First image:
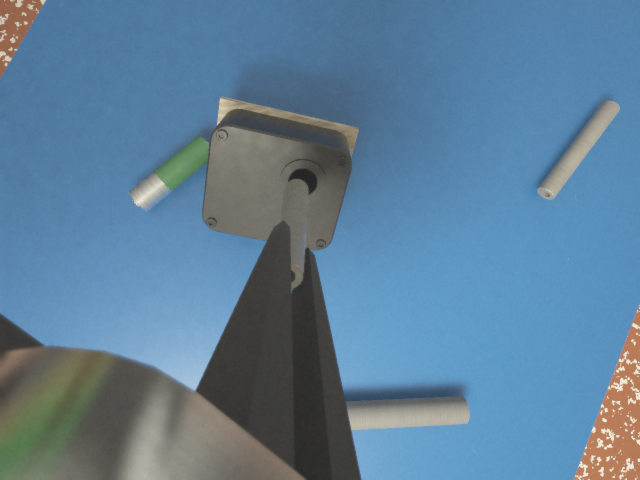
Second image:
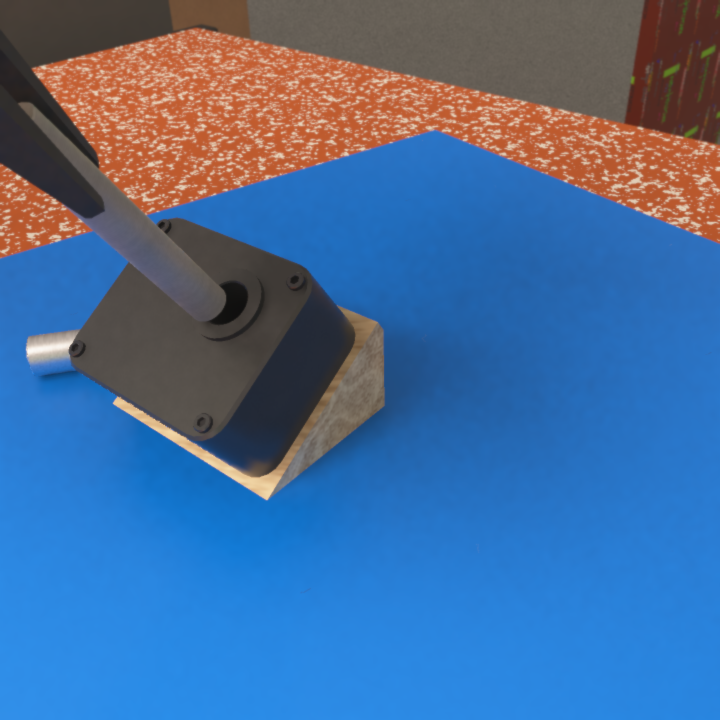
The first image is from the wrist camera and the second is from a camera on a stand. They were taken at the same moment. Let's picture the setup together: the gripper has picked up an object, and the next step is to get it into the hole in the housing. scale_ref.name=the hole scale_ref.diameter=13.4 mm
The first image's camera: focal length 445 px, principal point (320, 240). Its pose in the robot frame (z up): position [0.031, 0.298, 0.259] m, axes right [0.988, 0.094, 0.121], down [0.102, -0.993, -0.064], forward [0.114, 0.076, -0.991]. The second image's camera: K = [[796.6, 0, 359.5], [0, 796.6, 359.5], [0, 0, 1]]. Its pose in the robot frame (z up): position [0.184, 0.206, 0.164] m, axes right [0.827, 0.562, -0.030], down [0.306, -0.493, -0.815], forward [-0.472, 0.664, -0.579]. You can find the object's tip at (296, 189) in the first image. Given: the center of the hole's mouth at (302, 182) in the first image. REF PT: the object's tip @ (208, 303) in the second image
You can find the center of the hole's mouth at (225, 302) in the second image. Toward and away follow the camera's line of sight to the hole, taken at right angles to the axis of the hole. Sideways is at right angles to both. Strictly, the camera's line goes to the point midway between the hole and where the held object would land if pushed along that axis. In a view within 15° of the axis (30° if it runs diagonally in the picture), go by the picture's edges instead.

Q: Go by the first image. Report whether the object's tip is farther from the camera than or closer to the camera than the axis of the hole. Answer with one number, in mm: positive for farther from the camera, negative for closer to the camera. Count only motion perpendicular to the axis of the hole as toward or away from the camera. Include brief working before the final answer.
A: The first image: tip at (296, 189), hole at (302, 182)
The second image: tip at (208, 303), hole at (225, 302)
Let g be the gap along the axis, d the offset away from the first image's camera, and s the offset to the right in the first image
s ≈ -2.5 mm
In the first image it looks 3.8 mm out along the axis: 0.37 g + 0.93 d + 0.01 s = 3.8
In the second image it looks 3.2 mm out along the axis: 0.7 g - 0.25 d - 0.67 s = 3.2
Solving: g = 3.2 mm, d = 2.8 mm
Answer: 2.8

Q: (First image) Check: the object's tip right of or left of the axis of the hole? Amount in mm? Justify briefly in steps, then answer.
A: Tip at (296, 189), hole at (302, 182)
Gap along the axis ≈ 3.1 mm
Pushed straight in, it lands at (297, 187)
Its miss has a component of 5.2 px left
Scale that way ≈ 2.1 px/mm
Offset = 5.2 / 2.1 = 2.5 mm
Answer: Left, 2.5 mm
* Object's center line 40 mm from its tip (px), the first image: (292, 228)
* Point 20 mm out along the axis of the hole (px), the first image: (301, 199)
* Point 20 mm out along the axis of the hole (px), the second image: (185, 264)
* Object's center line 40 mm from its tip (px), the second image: (117, 220)
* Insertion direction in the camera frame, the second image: [0.37, 0.43, 0.82]
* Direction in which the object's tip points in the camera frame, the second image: [0.37, 0.43, 0.82]
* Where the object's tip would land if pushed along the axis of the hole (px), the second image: (214, 309)

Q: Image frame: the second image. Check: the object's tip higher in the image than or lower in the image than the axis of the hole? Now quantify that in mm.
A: Lower, 3.5 mm

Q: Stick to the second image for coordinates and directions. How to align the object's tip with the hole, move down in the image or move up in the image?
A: Up
